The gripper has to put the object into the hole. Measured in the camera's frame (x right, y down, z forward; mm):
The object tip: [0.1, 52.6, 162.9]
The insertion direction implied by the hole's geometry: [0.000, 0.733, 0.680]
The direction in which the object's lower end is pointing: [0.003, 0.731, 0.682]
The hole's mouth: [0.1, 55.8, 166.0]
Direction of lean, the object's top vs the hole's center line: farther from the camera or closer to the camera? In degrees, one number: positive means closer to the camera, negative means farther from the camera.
0
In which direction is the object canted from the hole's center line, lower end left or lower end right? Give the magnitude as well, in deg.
0°
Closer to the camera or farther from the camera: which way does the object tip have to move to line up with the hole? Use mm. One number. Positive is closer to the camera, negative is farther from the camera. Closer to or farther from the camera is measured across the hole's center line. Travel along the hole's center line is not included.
-0.1
